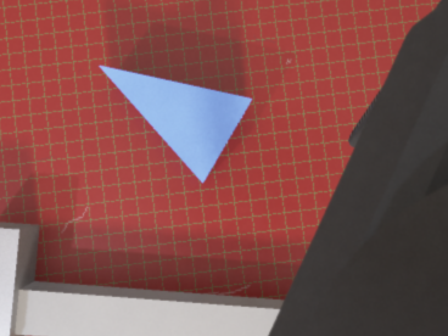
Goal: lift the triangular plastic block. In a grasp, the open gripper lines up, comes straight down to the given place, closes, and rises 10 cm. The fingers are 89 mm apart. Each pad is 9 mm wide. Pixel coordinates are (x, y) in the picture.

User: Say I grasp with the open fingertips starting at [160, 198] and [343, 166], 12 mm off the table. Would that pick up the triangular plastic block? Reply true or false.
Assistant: false
